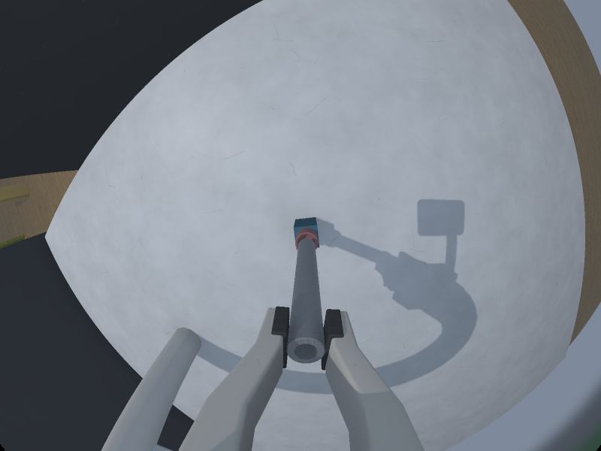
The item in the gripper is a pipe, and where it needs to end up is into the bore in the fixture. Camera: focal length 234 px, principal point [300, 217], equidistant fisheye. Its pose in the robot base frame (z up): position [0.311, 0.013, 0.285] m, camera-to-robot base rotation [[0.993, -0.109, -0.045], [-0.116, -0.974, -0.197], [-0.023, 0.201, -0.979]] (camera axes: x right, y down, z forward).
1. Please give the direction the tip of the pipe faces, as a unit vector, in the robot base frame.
[0.00, 0.00, -1.00]

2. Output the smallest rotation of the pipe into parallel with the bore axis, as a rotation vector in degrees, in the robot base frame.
[0, 0, 0]
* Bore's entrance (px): [306, 243]
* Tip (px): [306, 246]
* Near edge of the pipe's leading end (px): [306, 238]
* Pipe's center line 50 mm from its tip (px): [306, 267]
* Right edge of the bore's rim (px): [315, 243]
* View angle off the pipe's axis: 18.8 degrees
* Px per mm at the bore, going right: 1.0
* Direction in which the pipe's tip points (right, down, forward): [0.02, -0.20, 0.98]

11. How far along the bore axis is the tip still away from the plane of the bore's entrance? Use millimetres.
Can't tell exactly from this far: about 0 to 14 mm. A closer look would help.
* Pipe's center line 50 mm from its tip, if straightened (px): [306, 267]
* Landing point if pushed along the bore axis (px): [306, 243]
